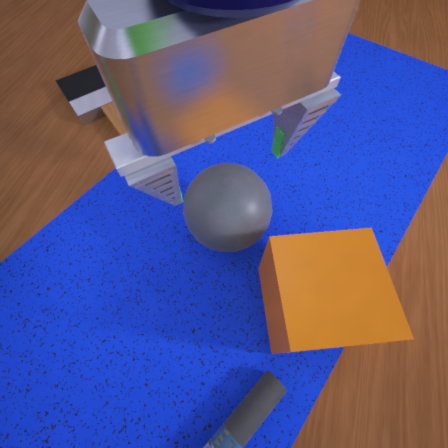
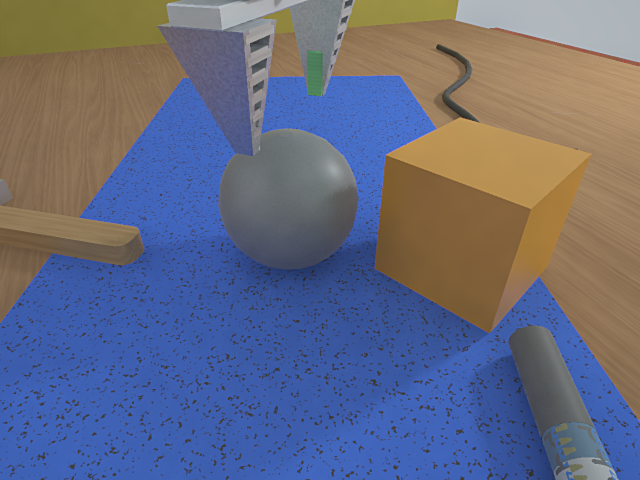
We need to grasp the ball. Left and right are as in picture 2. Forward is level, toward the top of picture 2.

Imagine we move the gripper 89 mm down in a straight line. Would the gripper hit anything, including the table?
Yes.
